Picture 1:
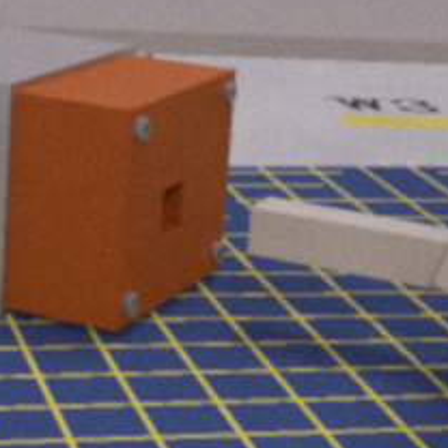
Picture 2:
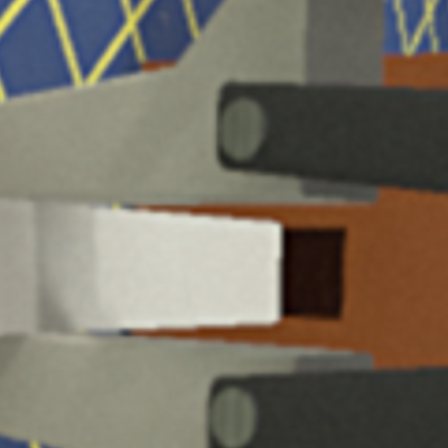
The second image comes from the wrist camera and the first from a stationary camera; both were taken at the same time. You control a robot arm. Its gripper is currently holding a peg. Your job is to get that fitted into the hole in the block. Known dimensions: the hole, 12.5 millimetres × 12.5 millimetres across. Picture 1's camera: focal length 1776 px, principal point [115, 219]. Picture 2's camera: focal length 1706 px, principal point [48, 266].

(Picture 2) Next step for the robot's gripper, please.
It's lined up and straight, so slide it straight in.
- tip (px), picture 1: [258, 225]
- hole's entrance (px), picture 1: [172, 209]
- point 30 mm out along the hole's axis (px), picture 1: [283, 230]
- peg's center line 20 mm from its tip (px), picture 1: [335, 239]
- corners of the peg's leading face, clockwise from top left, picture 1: [251, 207], [268, 197], [264, 242], [247, 253]
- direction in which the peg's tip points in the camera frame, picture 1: [-0.90, -0.17, 0.40]
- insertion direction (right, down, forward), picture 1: [-0.90, -0.17, 0.41]
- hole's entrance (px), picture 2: [298, 273]
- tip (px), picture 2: [233, 271]
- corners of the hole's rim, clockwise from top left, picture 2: [256, 226], [344, 227], [341, 321], [253, 318]
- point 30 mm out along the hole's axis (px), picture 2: [210, 271]
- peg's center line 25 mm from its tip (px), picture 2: [145, 269]
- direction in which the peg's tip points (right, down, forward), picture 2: [0.48, 0.01, 0.88]
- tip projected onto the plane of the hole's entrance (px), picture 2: [299, 273]
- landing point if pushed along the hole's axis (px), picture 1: [172, 209]
